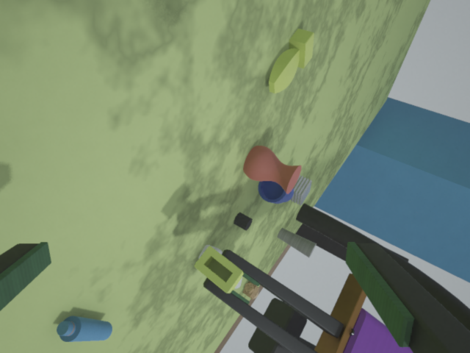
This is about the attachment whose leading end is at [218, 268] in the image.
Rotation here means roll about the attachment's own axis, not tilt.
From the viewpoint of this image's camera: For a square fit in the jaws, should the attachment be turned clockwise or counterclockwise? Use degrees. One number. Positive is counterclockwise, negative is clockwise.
5
